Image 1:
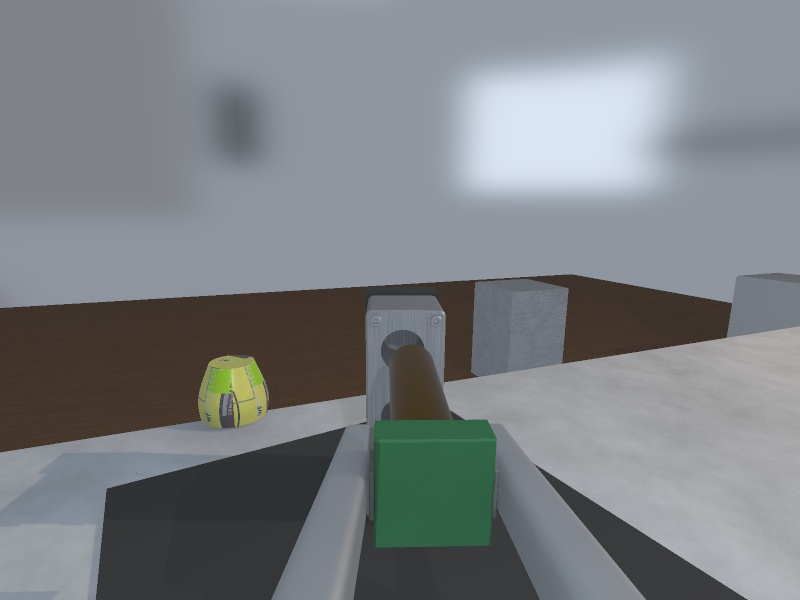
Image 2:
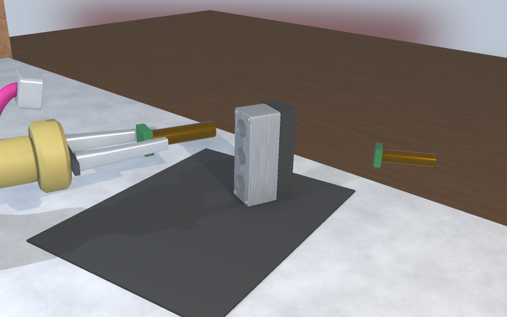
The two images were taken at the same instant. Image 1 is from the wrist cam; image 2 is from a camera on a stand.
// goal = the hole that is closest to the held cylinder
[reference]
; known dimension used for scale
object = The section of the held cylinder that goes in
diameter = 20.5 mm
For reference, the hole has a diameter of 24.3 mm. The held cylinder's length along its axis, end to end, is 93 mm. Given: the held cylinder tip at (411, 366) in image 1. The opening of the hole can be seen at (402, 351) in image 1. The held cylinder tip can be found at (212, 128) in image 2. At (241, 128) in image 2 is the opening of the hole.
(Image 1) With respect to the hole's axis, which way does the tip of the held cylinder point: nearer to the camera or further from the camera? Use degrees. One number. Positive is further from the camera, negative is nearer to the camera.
0
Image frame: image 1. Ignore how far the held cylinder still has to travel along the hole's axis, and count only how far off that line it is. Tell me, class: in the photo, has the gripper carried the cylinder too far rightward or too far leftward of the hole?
It has carried it too far rightward.
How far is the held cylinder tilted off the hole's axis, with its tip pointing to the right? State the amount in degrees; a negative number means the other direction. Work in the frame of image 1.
0
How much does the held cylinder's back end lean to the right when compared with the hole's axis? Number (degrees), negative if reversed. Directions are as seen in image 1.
0
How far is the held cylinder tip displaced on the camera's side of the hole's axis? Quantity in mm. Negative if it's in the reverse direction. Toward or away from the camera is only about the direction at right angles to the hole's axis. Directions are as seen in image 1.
6.1
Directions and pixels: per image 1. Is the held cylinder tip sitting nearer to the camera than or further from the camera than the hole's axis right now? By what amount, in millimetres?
nearer, 6.1 mm
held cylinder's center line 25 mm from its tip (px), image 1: (415, 387)
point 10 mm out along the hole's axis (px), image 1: (403, 356)
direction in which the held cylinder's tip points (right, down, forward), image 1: [-0.03, -0.20, 0.98]
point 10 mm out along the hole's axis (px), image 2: (234, 129)
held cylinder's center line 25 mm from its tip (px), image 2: (194, 132)
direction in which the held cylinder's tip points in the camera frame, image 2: [0.88, -0.17, 0.45]
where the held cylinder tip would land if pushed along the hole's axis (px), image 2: (242, 124)
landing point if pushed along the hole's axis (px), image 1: (406, 339)
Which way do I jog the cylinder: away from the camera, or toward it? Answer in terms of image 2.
away
